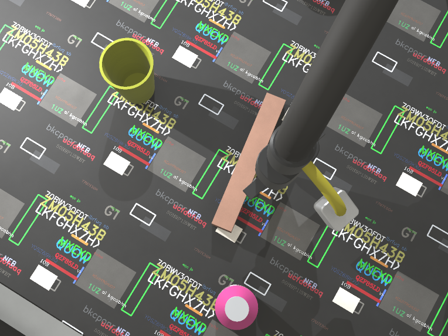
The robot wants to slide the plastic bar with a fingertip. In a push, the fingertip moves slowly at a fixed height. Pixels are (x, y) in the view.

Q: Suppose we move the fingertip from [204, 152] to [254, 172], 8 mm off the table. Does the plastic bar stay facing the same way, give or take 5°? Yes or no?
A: No
